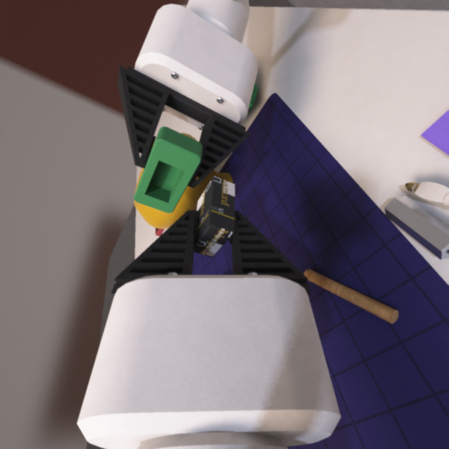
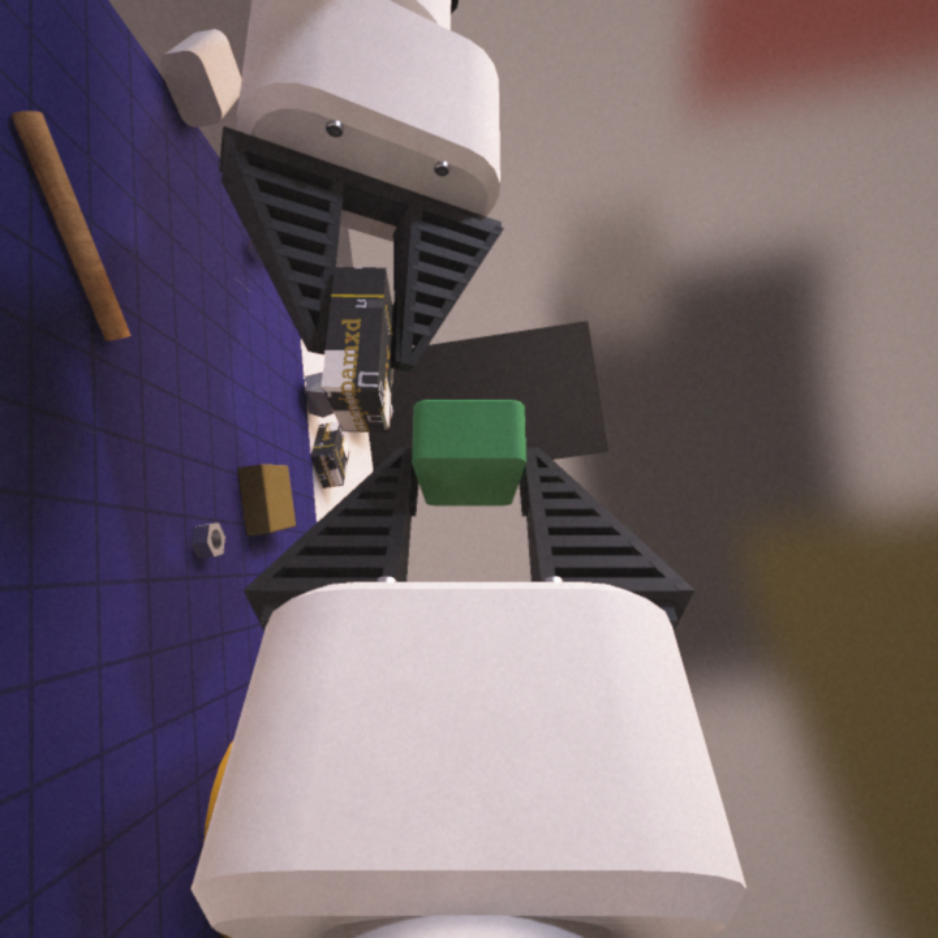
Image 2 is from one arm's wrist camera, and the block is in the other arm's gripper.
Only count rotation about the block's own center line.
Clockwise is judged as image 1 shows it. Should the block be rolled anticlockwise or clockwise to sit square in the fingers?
Anticlockwise
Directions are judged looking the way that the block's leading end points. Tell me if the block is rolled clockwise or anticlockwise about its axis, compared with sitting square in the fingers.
Clockwise
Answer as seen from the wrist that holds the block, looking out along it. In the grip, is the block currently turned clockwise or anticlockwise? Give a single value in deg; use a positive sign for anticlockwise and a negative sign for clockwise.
-25
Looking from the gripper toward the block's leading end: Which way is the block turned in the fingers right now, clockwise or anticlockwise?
Clockwise
